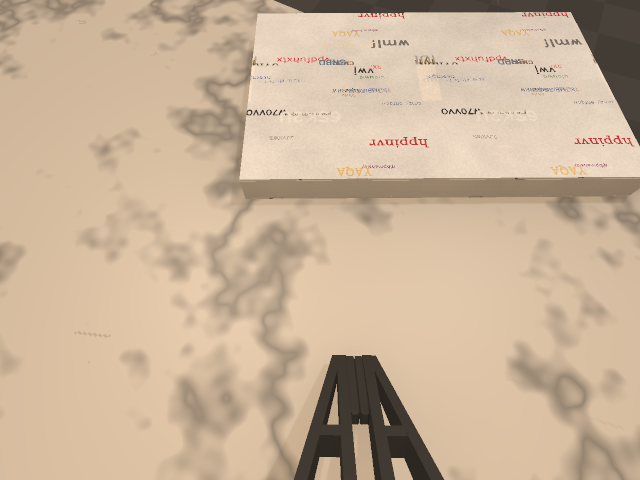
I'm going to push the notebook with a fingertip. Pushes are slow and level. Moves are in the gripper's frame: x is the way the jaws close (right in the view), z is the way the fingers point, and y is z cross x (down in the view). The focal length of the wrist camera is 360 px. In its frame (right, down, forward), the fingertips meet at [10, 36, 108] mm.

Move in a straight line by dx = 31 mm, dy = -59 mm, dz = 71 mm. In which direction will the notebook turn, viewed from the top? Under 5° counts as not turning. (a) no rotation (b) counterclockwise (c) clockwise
a

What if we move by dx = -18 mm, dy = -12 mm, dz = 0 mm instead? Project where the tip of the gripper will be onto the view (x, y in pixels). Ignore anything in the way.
[291, 326]

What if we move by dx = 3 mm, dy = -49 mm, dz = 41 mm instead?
[358, 165]

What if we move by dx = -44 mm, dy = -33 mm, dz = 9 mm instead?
[202, 245]

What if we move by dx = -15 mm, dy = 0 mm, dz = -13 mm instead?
[300, 396]
